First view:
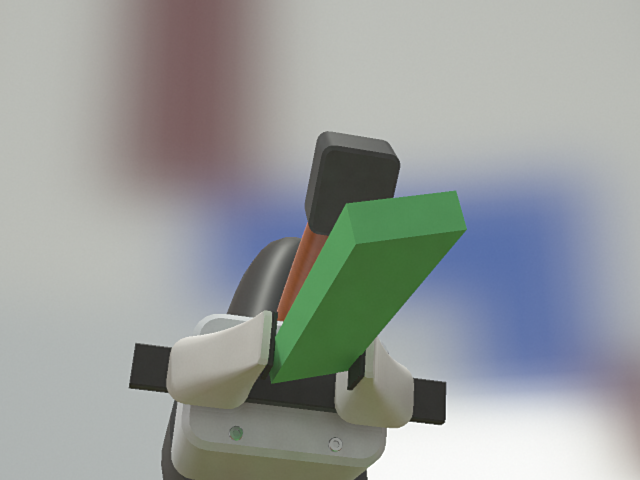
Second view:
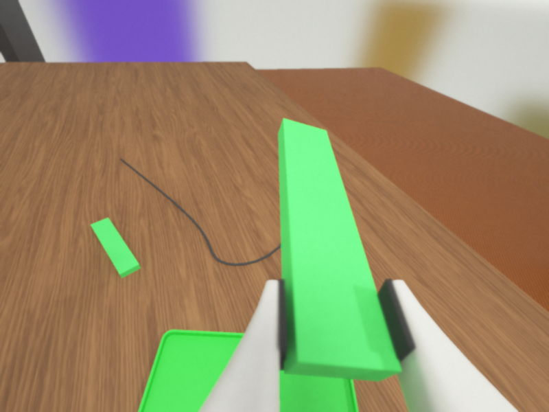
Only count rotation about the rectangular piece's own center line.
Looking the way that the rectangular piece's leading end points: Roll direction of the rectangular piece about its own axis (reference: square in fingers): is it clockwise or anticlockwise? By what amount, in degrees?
clockwise, 17°

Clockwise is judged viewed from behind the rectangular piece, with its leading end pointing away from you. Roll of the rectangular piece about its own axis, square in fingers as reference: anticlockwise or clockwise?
clockwise

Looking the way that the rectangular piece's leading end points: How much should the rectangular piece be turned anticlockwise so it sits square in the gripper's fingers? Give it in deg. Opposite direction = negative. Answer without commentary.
17
